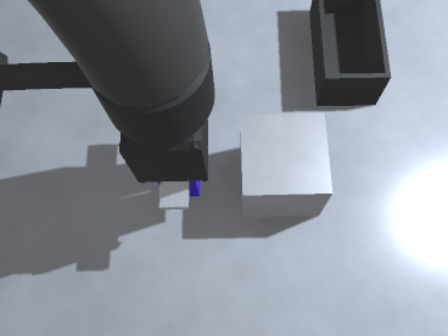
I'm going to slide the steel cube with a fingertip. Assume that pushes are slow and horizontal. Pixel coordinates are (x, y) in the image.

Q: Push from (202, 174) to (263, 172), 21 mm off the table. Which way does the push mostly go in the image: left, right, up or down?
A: right

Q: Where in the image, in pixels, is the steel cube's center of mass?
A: (281, 167)

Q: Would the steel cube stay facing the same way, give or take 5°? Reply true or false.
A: true
